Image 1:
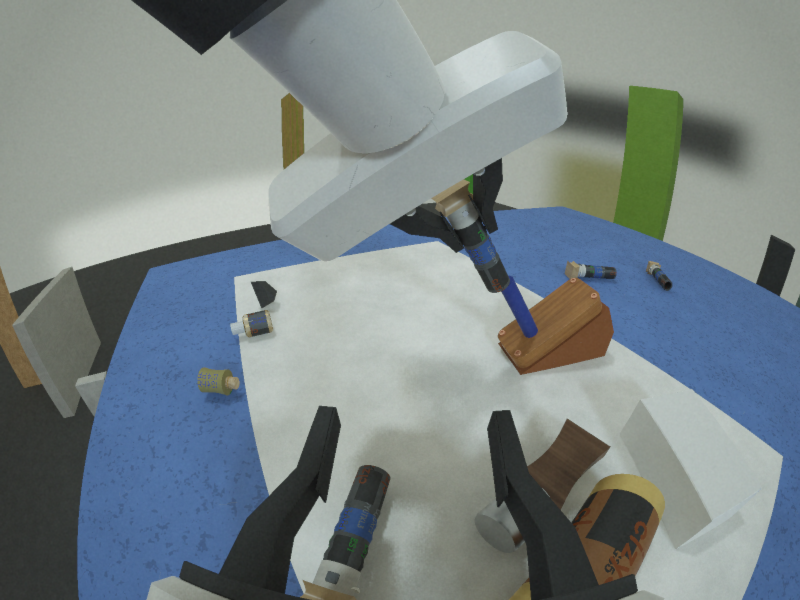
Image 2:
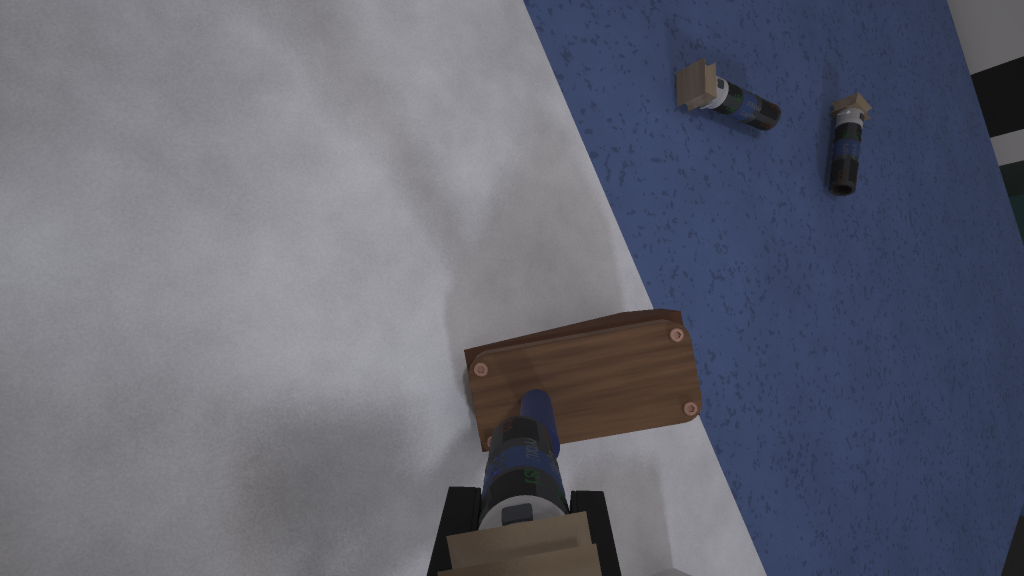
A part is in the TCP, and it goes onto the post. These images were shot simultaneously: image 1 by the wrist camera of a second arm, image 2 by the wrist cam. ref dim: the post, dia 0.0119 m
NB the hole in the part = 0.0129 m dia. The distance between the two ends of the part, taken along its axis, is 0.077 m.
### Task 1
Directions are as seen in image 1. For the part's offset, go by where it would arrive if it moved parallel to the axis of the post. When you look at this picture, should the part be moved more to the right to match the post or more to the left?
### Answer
right
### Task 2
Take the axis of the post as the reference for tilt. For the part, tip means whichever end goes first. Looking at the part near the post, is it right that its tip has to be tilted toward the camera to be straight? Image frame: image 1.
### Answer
Yes
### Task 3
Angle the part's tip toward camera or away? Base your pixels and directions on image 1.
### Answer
toward
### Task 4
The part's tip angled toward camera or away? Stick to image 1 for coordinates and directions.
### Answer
away
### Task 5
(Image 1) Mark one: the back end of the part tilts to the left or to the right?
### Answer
right
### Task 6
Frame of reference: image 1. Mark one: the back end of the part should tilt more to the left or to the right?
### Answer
left
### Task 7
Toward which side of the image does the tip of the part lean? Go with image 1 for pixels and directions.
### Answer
Left
